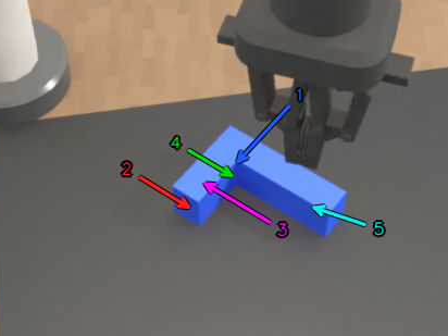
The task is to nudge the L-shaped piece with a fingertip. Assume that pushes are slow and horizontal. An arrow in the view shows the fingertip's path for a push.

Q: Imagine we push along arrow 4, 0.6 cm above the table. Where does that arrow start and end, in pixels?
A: From (188, 150) to (231, 175)

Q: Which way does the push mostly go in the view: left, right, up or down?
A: right

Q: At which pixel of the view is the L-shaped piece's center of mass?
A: (255, 182)

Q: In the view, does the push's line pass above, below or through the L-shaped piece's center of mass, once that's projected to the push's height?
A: Through it

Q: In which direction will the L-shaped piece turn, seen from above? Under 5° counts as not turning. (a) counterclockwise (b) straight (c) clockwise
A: b
